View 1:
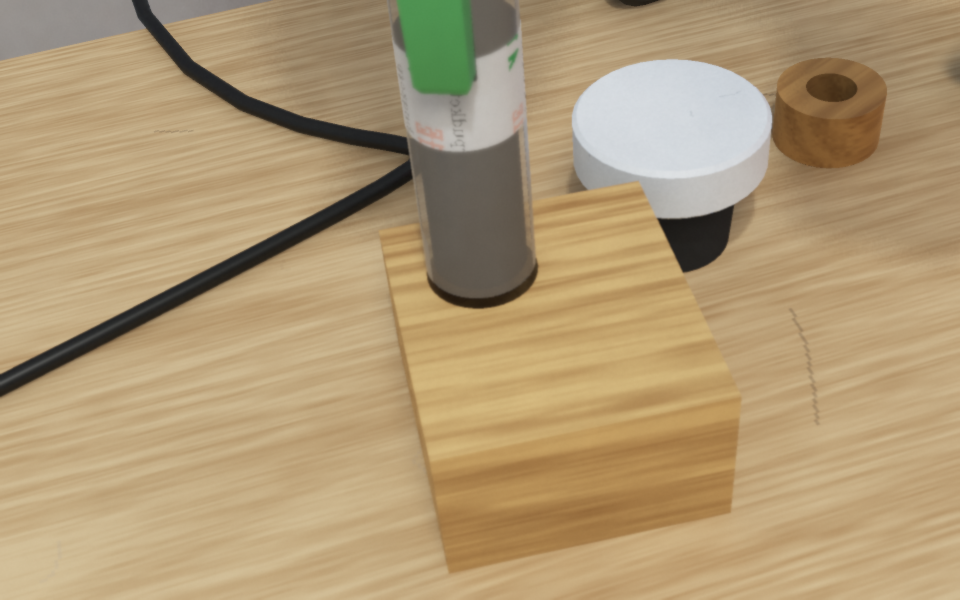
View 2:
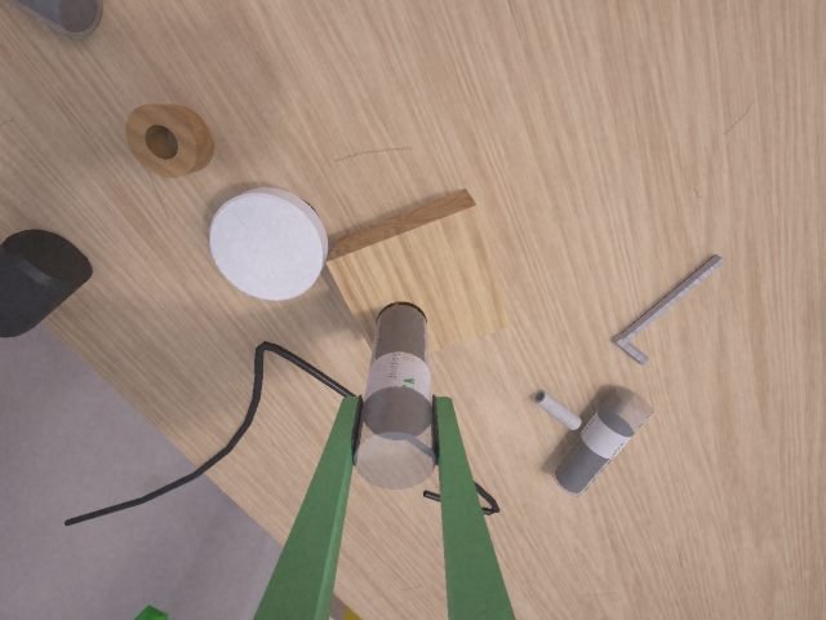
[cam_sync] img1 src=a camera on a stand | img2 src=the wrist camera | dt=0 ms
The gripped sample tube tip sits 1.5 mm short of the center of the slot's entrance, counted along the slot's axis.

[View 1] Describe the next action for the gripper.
It's lined up and straight, so slide it straight in.
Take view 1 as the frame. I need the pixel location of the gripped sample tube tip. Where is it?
(481, 263)
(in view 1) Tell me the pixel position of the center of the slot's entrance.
(482, 269)
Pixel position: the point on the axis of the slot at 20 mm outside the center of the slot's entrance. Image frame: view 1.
(473, 184)
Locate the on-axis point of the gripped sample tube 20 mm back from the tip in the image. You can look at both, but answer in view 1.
(472, 178)
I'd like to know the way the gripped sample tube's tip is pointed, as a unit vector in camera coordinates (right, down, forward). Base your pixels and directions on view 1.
[0.08, 0.72, 0.69]
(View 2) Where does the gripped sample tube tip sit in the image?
(401, 326)
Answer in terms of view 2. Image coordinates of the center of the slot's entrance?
(401, 324)
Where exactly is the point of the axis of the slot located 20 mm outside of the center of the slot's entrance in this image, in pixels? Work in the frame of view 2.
(400, 352)
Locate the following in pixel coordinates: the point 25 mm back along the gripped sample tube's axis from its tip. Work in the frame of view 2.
(400, 362)
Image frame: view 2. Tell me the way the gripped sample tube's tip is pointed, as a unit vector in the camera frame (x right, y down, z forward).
[0.00, -0.46, 0.89]
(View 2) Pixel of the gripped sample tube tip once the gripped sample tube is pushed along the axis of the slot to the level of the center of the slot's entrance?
(402, 324)
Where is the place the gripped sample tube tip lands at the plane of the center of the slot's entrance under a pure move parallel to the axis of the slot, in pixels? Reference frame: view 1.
(481, 270)
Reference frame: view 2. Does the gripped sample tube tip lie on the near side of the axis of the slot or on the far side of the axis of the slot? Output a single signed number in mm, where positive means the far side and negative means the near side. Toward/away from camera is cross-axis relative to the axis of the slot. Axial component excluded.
0
